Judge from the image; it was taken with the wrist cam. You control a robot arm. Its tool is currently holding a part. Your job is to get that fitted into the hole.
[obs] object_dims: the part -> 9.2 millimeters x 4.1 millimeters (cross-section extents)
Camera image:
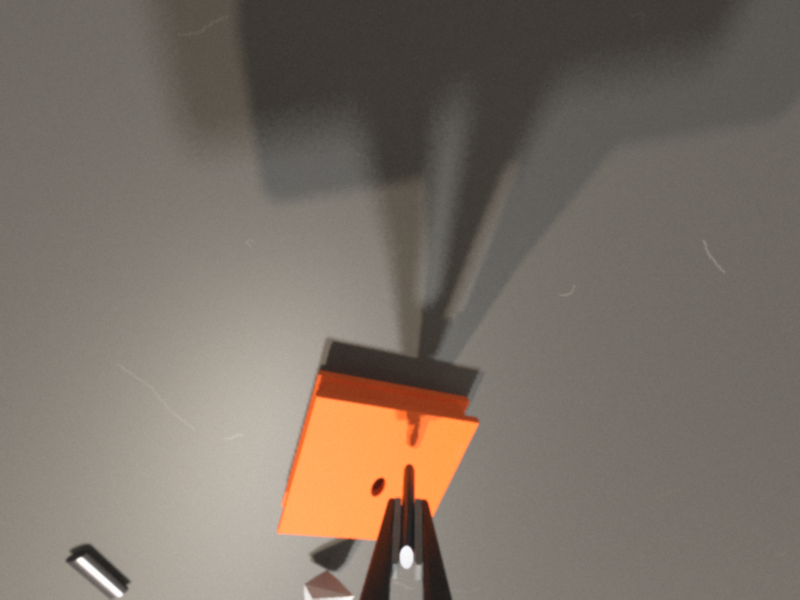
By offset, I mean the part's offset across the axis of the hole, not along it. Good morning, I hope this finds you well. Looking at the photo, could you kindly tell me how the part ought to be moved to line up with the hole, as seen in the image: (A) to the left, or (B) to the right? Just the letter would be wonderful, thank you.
A
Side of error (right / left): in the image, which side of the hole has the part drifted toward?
Right
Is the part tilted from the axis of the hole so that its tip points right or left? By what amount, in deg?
right, 11°
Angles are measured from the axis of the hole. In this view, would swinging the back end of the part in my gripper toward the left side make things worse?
Yes
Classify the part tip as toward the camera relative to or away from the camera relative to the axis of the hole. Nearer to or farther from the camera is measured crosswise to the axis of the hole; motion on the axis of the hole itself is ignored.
toward
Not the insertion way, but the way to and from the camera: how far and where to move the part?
14.0 mm farther from the camera
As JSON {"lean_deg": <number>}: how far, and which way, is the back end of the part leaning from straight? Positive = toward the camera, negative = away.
{"lean_deg": 5}
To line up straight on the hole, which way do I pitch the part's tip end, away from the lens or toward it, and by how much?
Toward the lens, 5°
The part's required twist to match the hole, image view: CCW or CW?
CW
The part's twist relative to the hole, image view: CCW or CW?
CCW
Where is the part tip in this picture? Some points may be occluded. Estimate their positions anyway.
x=409, y=473
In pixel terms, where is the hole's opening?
x=378, y=487
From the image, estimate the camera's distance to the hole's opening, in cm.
15.5 cm
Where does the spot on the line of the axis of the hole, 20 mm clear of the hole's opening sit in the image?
x=383, y=539
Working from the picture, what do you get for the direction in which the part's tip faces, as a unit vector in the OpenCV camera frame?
[0.05, -0.34, 0.94]
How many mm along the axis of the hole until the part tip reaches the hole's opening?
8.2 mm
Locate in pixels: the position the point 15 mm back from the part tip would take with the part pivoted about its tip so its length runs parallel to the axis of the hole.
x=417, y=513
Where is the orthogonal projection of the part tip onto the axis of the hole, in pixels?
x=380, y=507
